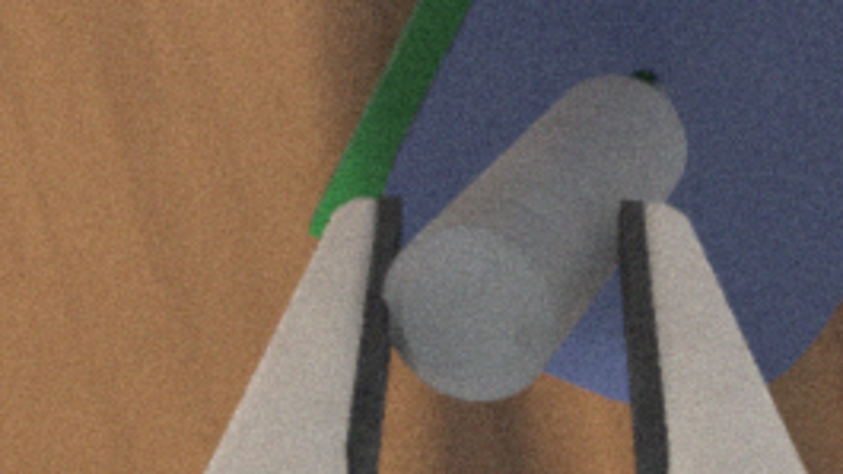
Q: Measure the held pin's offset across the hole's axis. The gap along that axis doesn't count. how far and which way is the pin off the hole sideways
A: 2 mm right

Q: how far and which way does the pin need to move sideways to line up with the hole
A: 2 mm left

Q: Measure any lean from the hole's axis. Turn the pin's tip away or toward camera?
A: toward

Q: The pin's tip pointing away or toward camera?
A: away

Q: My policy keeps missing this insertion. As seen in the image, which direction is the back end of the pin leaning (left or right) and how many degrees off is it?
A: Left, 14.2 degrees

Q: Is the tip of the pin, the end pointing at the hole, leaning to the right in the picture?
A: Yes

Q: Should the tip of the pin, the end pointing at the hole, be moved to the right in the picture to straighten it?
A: No
